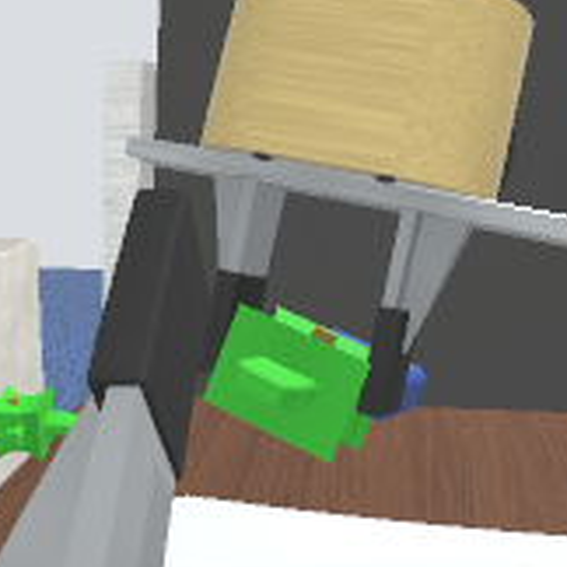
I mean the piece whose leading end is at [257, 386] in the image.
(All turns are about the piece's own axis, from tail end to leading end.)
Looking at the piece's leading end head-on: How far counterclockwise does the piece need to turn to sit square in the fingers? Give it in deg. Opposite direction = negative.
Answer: +10.8

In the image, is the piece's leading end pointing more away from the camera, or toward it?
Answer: toward

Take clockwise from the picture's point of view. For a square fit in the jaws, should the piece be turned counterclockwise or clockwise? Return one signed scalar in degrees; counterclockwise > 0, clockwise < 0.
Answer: +10.8

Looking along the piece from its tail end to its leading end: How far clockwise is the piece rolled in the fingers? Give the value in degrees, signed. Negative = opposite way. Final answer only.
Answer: -10.8

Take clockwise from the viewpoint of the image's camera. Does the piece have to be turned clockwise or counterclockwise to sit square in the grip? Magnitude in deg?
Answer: counterclockwise, 10.8°
